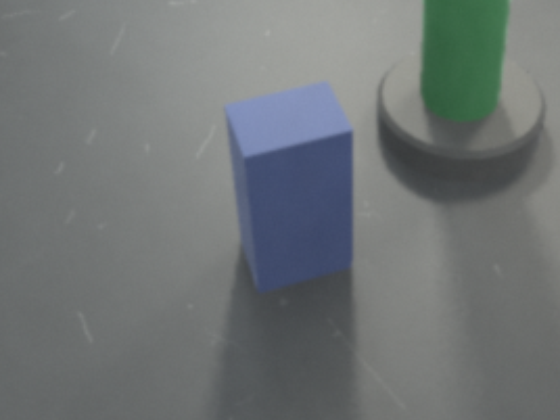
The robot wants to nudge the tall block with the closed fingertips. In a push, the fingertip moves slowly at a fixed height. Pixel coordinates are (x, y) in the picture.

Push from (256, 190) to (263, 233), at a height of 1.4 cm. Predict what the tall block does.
It slides, and turns counterclockwise by about 20° (seen from above).
